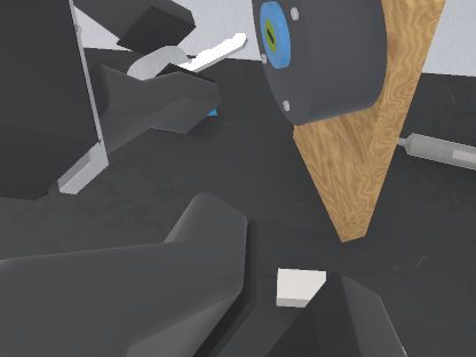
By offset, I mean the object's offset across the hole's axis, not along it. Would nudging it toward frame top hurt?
Yes

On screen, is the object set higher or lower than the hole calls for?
higher

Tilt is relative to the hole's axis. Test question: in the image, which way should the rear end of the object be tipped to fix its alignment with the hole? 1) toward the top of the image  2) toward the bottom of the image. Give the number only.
1

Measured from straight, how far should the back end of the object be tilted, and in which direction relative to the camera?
15°, toward the camera
